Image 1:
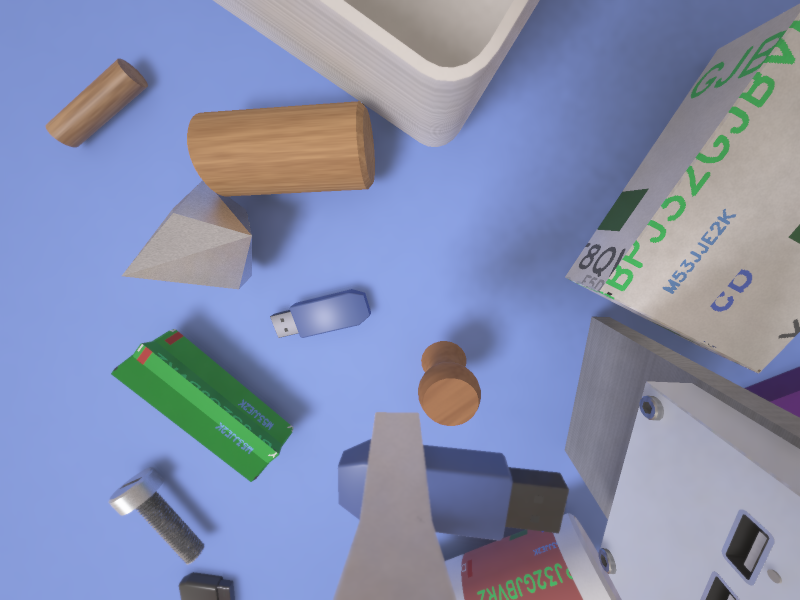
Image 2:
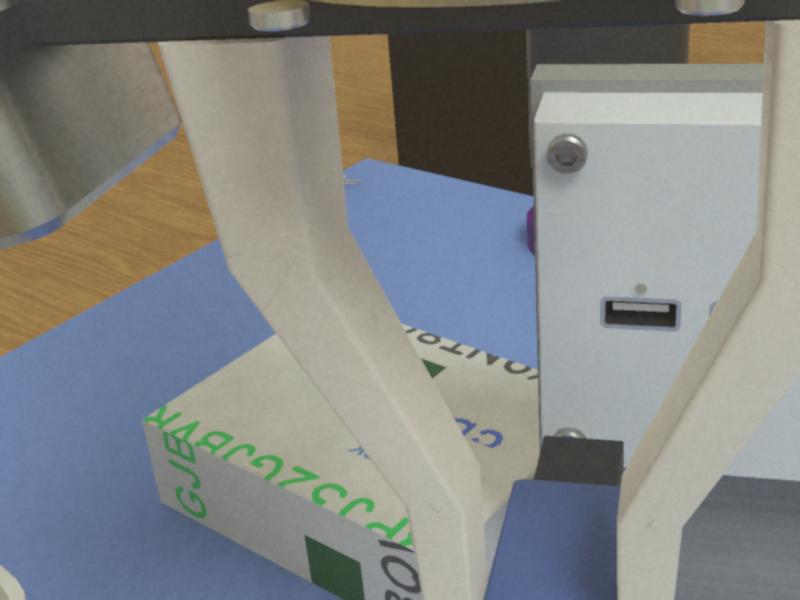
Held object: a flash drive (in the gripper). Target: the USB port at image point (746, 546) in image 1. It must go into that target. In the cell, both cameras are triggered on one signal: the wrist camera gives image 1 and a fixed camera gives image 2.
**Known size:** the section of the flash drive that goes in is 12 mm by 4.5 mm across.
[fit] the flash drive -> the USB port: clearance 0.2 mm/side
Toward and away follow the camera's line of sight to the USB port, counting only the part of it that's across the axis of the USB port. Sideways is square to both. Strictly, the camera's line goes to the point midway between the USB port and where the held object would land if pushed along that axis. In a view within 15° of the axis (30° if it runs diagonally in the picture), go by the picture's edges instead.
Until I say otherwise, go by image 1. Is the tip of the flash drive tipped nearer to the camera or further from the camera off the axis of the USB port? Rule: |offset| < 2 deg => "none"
none
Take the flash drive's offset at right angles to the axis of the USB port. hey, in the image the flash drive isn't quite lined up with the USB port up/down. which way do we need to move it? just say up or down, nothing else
down
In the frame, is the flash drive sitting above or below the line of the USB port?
Above
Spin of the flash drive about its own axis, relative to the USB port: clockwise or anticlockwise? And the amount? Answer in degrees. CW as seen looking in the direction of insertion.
anticlockwise, 1 deg
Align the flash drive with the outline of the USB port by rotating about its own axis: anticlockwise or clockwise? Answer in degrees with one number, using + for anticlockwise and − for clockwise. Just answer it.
-1
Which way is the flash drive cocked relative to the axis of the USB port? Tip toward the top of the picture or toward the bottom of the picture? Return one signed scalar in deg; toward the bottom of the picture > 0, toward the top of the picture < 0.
3
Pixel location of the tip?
(560, 502)
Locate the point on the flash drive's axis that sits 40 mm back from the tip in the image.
(378, 481)
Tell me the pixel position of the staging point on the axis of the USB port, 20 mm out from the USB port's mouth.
(646, 539)
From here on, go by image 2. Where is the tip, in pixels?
(583, 448)
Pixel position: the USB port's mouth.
(640, 313)
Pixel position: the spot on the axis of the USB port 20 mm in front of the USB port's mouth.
(633, 375)
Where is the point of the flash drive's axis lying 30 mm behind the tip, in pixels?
(556, 594)
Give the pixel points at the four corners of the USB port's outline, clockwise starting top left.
(604, 300), (676, 303), (675, 327), (604, 324)
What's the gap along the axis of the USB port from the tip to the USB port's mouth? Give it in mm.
38 mm
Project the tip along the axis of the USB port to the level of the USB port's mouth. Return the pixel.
(603, 321)
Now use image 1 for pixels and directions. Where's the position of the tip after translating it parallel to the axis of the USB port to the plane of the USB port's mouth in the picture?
(746, 515)
